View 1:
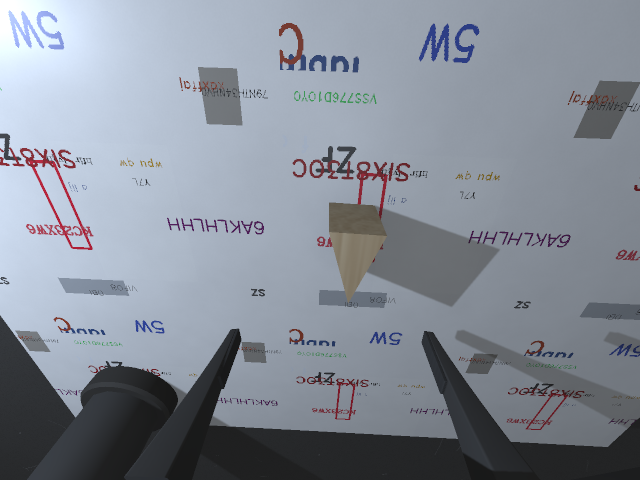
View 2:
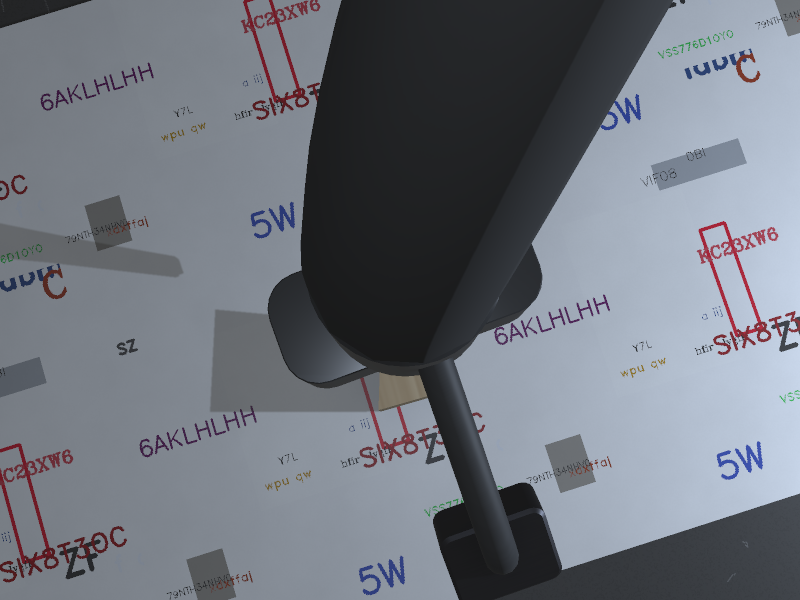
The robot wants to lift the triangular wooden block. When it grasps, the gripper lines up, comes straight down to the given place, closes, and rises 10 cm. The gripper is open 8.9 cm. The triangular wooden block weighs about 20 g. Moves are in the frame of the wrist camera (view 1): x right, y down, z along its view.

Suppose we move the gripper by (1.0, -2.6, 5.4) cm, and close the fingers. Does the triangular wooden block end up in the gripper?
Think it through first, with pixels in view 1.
Open fingertips: (277, 269) and (406, 270)
Their height above the table: 1.7 cm
Way in: clear.
The fingers overlap it by 2.7 cm from their tips.
Width at the pads: 0.5 cm
Once gripped, the pads press on it about 20° from head-on.
Weight: about 20 g
Center of mass: (351, 240), 2.6 cm horizontally from the middle of where it's gripped
The pads can hold that.
Answer: Yes
